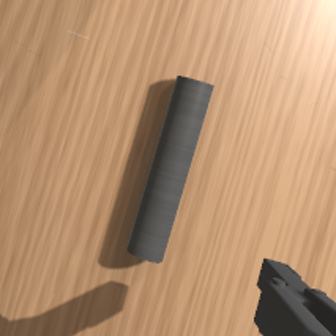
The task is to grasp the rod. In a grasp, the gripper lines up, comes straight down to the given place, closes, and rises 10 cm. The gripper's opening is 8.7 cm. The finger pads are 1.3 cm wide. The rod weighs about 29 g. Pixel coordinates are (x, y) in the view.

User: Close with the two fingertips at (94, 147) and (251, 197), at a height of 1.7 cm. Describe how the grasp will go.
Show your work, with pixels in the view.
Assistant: Way in: clear.
The fingers overlap it by 0.3 cm from their tips.
They meet a corner or a slope.
That's too steep for friction to hold.
Answer: It slips out of the fingers as they lift.
